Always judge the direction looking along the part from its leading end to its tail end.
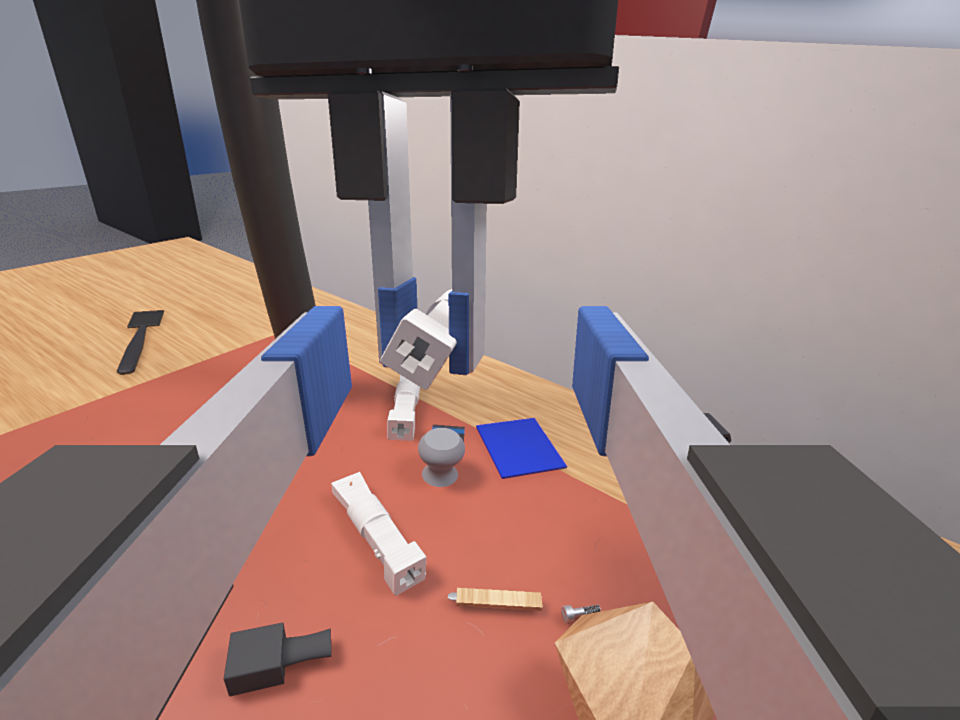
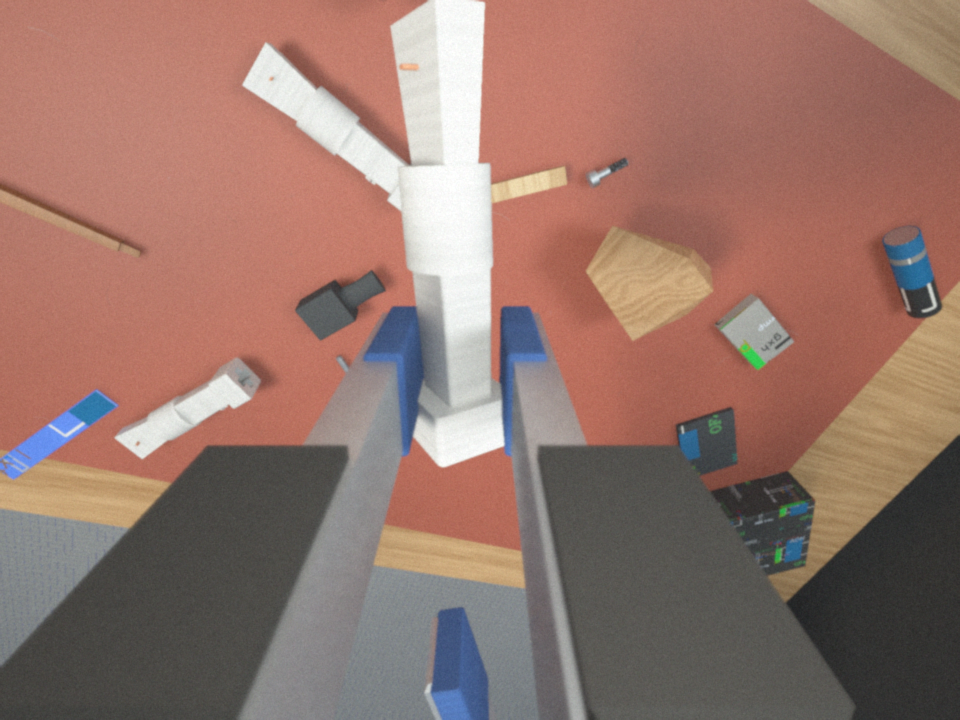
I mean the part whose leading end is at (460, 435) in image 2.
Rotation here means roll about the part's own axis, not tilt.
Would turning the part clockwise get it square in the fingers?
no

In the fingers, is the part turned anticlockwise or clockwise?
clockwise
